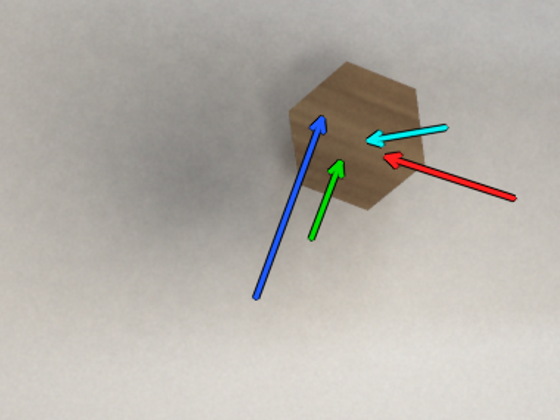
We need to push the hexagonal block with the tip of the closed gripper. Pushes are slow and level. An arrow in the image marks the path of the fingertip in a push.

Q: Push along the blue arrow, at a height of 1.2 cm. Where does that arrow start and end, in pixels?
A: From (256, 297) to (321, 118)

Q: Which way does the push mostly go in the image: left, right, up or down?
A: up

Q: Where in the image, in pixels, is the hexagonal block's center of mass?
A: (350, 142)

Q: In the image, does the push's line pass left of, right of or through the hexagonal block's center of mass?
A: Left of it

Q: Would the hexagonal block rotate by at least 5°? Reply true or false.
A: true
